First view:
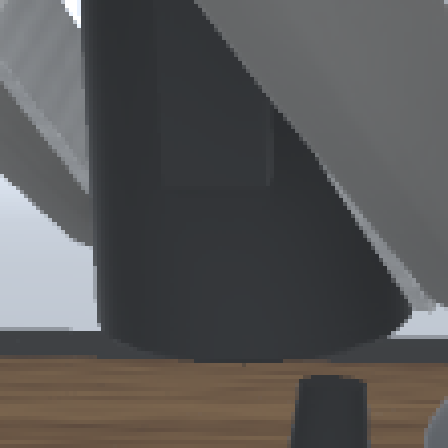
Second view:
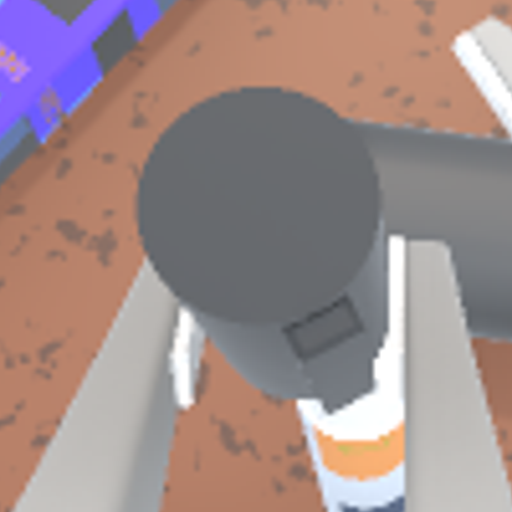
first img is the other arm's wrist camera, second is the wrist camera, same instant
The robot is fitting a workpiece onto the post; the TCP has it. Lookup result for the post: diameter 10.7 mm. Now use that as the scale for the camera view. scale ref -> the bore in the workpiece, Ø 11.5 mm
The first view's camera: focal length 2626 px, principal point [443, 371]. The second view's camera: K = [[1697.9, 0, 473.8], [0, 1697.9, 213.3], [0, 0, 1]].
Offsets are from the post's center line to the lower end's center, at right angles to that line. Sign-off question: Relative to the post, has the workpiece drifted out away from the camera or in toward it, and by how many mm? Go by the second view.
In toward the camera, 1.0 mm

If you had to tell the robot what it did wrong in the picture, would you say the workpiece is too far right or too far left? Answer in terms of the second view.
I'd say it's too far left.

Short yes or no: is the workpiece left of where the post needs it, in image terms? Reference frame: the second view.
Yes

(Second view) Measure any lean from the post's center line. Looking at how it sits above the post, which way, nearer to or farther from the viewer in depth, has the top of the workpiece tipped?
Toward the viewer
